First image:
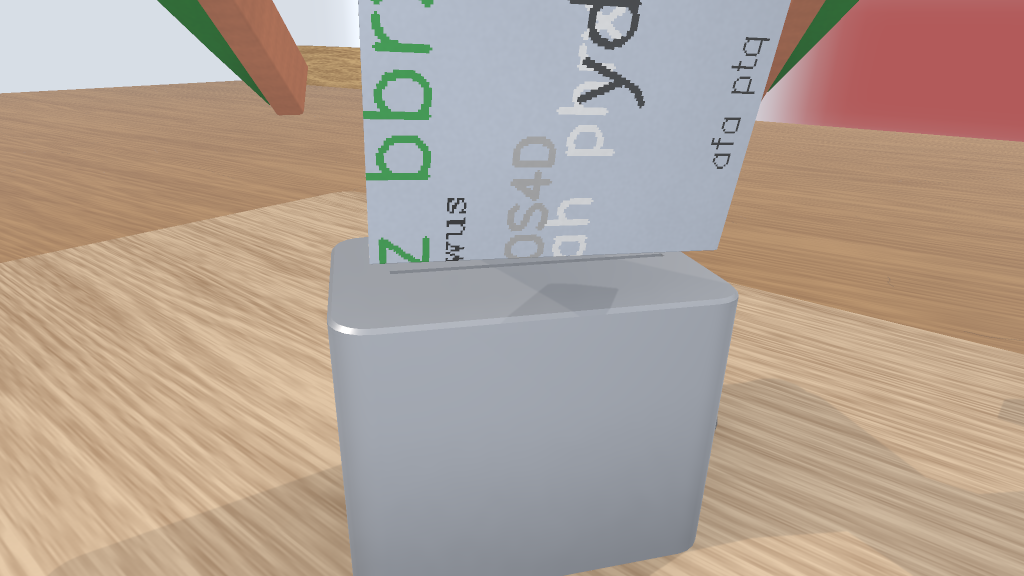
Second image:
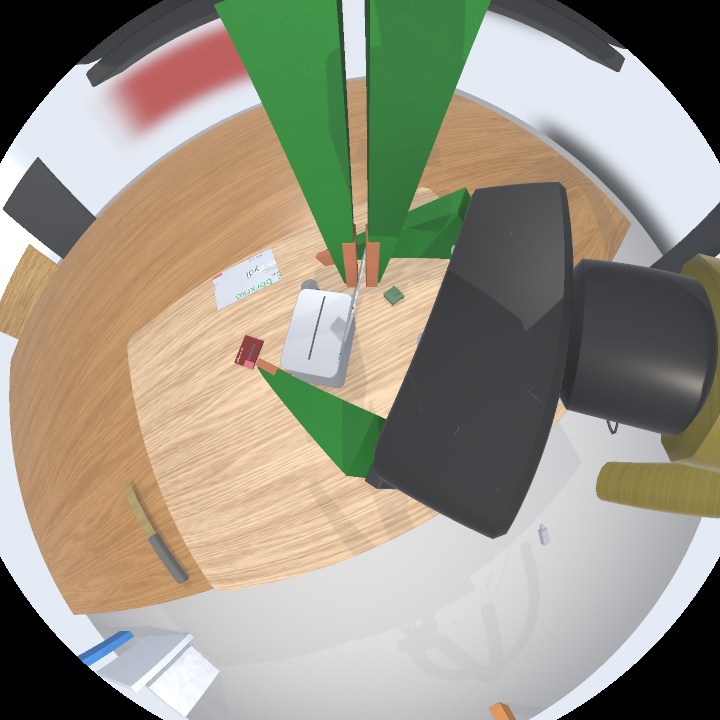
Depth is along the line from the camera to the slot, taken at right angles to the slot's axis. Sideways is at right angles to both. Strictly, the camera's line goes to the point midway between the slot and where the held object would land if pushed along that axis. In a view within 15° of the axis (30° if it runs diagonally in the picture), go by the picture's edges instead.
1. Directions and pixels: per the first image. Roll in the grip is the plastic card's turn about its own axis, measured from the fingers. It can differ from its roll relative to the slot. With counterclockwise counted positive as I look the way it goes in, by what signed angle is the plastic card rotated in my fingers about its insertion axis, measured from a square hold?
-11°
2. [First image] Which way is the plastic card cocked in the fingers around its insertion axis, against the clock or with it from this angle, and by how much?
With the clock, 11°
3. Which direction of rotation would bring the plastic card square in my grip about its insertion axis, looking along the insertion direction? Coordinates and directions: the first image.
Counterclockwise
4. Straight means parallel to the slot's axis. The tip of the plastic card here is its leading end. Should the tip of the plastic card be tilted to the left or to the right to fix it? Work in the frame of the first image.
The tip should be tilted to the right.
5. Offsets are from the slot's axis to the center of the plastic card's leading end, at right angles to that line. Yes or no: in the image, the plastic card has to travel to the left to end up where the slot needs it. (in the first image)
Yes
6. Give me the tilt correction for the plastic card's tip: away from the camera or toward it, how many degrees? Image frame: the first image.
Toward the camera, 9°
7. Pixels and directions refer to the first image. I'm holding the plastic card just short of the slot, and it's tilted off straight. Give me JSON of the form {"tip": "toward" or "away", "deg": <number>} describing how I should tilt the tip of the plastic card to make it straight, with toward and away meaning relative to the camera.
{"tip": "toward", "deg": 9}
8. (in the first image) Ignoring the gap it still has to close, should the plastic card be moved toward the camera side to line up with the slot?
No
